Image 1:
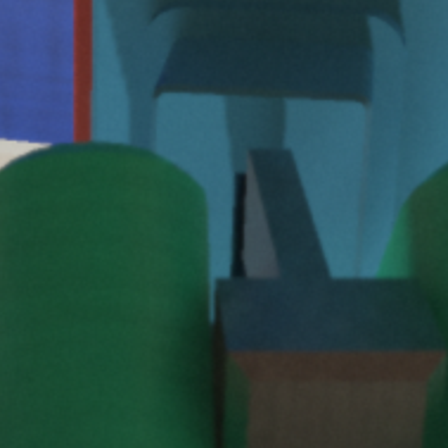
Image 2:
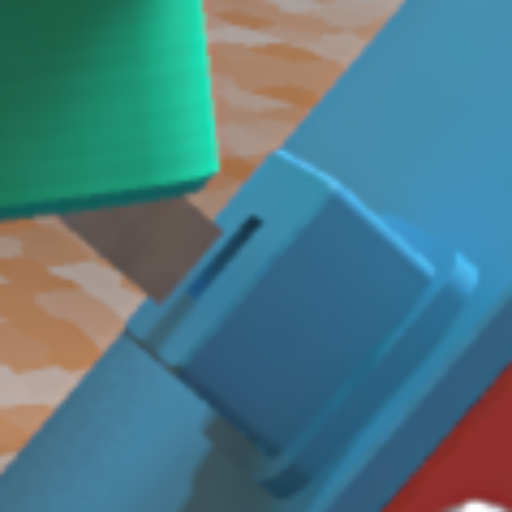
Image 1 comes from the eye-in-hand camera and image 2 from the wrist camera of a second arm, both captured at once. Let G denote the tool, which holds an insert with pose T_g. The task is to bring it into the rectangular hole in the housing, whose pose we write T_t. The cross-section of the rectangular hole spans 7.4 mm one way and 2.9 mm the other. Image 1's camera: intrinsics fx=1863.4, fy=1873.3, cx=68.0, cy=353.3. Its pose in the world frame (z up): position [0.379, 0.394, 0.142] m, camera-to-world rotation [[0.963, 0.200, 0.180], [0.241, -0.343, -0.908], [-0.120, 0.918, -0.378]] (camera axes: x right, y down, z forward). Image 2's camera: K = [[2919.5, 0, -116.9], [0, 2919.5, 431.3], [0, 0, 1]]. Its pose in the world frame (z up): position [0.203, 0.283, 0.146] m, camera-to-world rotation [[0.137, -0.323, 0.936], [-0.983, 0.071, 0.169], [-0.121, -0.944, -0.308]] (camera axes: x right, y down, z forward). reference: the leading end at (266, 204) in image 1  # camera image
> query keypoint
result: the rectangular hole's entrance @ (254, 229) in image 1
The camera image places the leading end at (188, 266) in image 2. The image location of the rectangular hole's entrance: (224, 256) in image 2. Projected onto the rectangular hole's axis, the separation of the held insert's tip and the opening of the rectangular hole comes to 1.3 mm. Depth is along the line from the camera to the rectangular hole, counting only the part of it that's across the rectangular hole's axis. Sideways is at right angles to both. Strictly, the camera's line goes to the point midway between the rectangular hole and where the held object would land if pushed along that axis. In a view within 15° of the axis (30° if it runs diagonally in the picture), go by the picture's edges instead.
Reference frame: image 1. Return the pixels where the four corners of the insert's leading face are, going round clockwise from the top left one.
(248, 148), (290, 148), (284, 257), (243, 257)

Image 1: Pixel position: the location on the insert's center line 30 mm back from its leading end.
(327, 437)

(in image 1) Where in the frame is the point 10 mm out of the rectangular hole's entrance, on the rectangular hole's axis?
(242, 293)

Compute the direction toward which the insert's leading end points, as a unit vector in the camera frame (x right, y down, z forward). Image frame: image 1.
[0.00, -0.44, 0.90]

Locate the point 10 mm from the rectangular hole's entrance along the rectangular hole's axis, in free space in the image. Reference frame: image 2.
(127, 171)

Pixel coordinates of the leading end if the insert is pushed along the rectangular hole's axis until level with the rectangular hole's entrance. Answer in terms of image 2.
(201, 277)

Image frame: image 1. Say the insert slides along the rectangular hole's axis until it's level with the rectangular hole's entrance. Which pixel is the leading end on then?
(268, 196)

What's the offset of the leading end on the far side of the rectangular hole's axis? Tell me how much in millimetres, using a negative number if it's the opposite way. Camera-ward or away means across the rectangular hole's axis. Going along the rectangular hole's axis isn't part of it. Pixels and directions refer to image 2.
0.6

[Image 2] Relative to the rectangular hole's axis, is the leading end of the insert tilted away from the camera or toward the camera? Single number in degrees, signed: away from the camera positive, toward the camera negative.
-9

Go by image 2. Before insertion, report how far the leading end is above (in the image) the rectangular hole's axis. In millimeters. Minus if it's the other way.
-2.2
